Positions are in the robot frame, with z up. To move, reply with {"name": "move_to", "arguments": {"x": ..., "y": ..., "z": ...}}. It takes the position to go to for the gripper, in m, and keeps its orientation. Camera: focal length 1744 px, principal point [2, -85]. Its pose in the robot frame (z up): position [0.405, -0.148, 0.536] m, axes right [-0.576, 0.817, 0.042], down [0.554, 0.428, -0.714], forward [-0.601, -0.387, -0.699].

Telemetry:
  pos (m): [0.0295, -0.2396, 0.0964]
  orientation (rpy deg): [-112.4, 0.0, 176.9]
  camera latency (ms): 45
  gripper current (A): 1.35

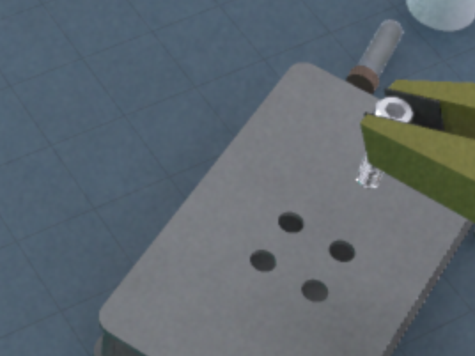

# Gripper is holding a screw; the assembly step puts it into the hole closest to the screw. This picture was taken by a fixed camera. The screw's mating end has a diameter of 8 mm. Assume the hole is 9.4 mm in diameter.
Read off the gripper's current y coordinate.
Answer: -0.2396

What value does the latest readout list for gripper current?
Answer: 1.35 A
